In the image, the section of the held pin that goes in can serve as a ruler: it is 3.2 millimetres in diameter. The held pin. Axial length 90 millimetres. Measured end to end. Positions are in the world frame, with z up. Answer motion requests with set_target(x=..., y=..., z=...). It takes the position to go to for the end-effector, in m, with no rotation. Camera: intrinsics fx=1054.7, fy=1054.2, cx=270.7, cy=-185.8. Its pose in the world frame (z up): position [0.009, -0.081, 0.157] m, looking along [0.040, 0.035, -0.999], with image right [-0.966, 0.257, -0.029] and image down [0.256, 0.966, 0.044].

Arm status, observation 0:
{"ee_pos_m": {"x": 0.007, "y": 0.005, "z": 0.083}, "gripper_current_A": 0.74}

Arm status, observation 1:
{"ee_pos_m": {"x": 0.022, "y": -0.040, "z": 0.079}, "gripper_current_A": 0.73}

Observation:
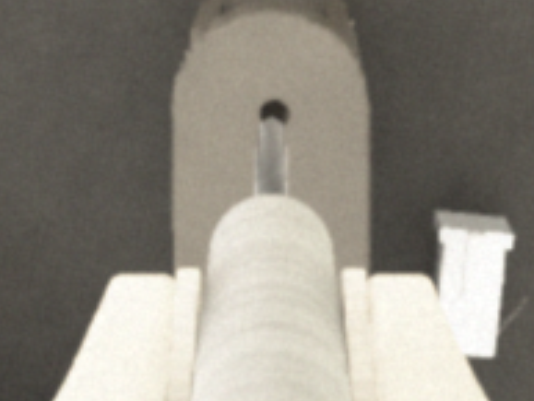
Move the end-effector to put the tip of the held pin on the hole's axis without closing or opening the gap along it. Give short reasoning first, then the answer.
Now at {"x": 0.022, "y": -0.040, "z": 0.079}
Move by {"x": 0.000, "y": 0.002, "z": 0.000}
x: 0.022 + 0.000 = 0.022
y: -0.040 + 0.002 = -0.038
z: 0.079 + 0.000 = 0.079
Answer: set_target(x=0.022, y=-0.038, z=0.079)

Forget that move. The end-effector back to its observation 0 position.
set_target(x=0.007, y=0.005, z=0.083)

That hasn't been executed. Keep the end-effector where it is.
set_target(x=0.022, y=-0.040, z=0.079)
